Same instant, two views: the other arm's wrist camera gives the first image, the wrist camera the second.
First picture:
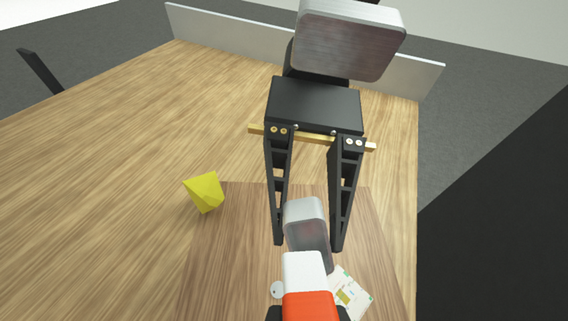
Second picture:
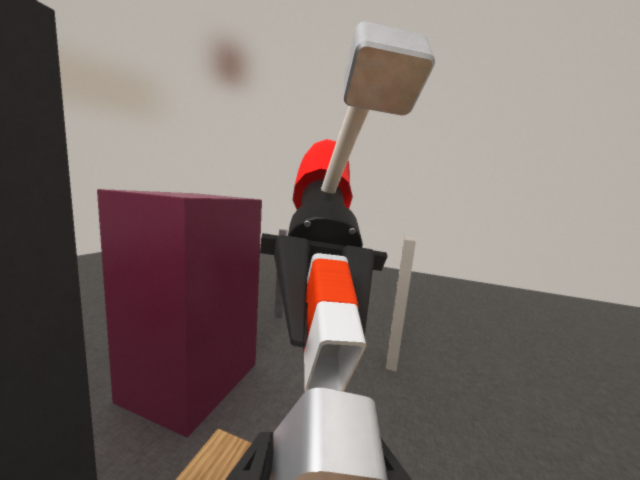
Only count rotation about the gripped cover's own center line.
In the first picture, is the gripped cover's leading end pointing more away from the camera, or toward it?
Toward
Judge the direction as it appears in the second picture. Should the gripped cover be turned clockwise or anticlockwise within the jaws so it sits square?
Anticlockwise
